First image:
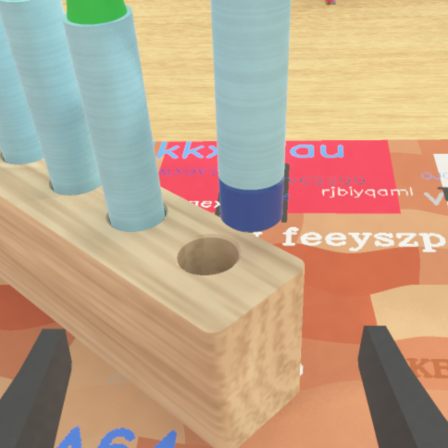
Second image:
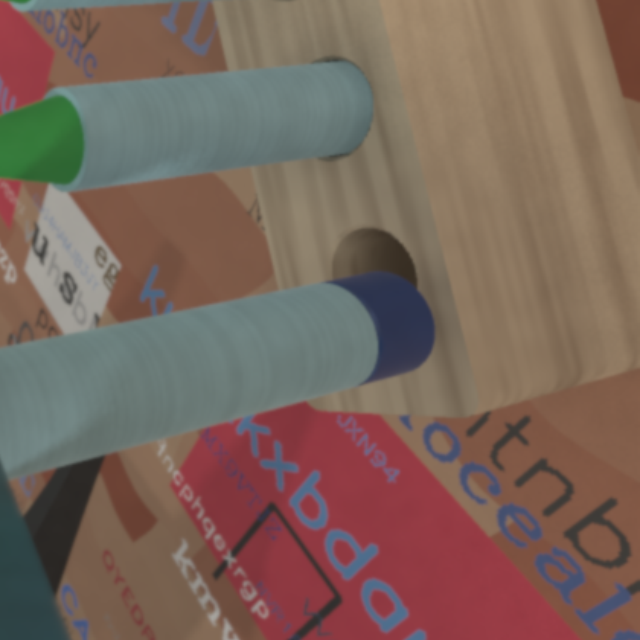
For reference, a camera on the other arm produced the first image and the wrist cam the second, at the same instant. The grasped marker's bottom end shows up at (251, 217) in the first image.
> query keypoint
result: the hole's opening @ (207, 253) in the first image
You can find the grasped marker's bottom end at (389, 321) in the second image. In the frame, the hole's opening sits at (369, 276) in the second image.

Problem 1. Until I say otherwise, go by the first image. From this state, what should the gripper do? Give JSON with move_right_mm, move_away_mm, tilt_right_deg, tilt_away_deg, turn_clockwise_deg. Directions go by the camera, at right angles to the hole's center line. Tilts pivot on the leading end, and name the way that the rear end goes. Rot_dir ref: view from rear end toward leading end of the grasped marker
{"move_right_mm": -12.3, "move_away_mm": -2.0, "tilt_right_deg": -2, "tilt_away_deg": -1, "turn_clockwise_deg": 0}
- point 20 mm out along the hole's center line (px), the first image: (200, 188)
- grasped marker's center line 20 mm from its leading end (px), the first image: (251, 144)
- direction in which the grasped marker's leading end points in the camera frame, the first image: [0.03, 0.70, 0.71]
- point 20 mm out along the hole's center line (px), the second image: (276, 295)
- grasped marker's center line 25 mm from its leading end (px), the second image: (265, 350)
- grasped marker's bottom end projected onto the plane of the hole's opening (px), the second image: (433, 311)
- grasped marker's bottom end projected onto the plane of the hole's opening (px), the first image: (252, 246)
